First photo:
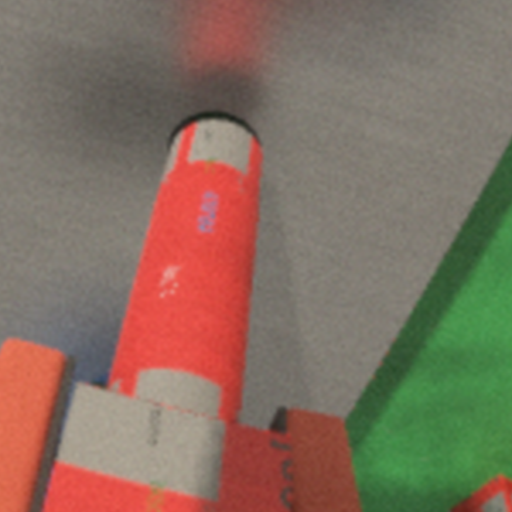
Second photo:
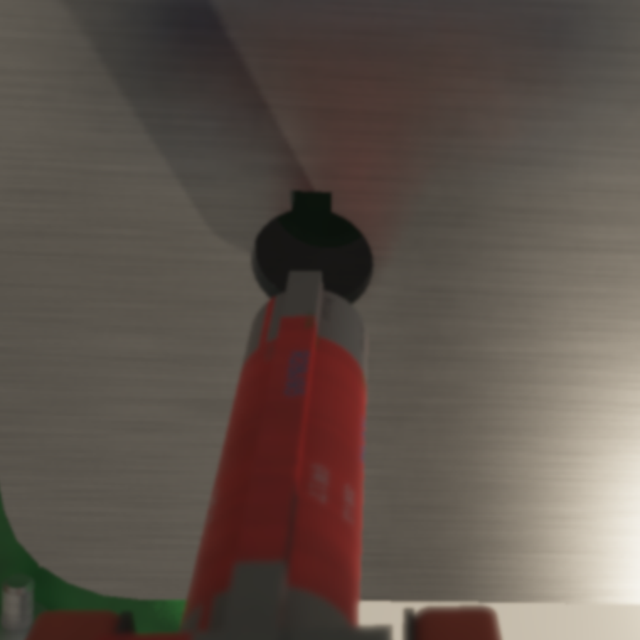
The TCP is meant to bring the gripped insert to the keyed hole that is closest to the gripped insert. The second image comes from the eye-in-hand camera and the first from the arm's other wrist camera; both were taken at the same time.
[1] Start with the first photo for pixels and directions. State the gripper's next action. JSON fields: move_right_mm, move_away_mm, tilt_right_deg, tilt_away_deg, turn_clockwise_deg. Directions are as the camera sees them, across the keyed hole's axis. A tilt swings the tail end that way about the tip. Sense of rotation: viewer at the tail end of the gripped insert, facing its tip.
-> {"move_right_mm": -0.5, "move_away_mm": 4.8, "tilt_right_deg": 2, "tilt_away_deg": -1, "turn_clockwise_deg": 2}
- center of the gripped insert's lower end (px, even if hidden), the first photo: (216, 159)
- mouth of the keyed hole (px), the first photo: (214, 153)
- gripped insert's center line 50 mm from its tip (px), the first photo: (169, 430)
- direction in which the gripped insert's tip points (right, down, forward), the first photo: [-0.02, -0.51, 0.86]
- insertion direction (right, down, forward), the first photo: [-0.05, -0.50, 0.86]
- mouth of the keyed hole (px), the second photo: (312, 263)
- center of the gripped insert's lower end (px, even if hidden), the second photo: (309, 337)
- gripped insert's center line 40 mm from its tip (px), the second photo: (277, 577)
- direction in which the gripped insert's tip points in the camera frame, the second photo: [-0.09, -0.48, 0.88]
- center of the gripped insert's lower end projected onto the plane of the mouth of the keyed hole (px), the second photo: (317, 297)
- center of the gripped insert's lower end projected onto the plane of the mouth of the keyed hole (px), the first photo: (221, 127)

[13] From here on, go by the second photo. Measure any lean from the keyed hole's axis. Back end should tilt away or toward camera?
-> away

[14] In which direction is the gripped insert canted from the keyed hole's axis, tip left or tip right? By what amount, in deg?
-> left, 1°
